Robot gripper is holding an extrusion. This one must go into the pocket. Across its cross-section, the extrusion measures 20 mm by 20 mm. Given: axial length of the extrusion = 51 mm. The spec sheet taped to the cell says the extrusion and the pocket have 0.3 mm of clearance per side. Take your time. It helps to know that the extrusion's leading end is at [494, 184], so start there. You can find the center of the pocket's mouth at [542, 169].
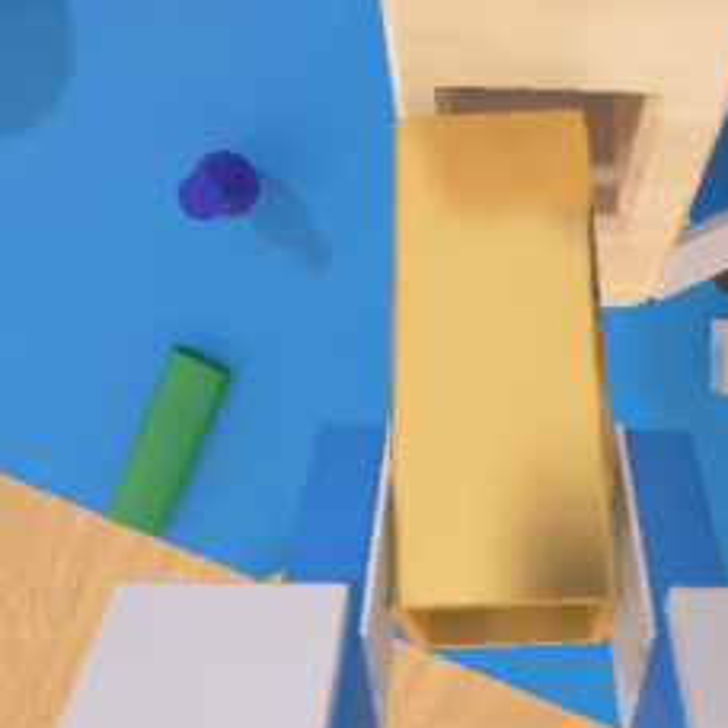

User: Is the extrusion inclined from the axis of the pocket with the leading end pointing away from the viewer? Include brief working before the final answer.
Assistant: If it were straight, the extrusion would be seen about 53° from end-on
It's seen about 49° from end-on
Its tail end leans 53 - 49 = 4° toward the viewer, so its leading end points away from the viewer
Answer: yes
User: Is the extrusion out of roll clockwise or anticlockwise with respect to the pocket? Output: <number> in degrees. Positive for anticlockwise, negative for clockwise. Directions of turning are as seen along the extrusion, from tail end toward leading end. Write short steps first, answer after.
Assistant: Across its leading end, its midline runs from [406, 188] to [582, 181]
Matched to the pocket, that would run from [405, 184] to [582, 184]
So it's rolled about 3° anticlockwise
Answer: +3
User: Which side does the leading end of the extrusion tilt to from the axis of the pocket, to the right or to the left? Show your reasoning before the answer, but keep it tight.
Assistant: Leading end at [494, 184]
50 mm back along its center line: [507, 617]
If it were straight, that would be at [490, 624]
The difference has a component of 18.1 px to the right
At about 10.3 px/mm, that's 18.1 / 10.3 = 1.8 mm
Its tail end leans asin(1.8 / 50) = 2° that way, so its leading end points to the left
Answer: left
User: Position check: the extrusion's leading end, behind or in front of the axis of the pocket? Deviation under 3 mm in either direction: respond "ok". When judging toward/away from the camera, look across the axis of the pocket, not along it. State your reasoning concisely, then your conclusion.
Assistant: Leading end at [494, 184], pocket at [542, 169]
Gap along the axis ≈ 3.6 mm
Pushed straight in, it lands at [494, 157]
Its miss has a component of 12.1 px toward the viewer
Scale that way ≈ 6.02 px/mm
Offset = 12.1 / 6.02 = 2.0 mm
Answer: ok
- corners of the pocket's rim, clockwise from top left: [450, 98], [648, 104], [616, 226], [456, 222]
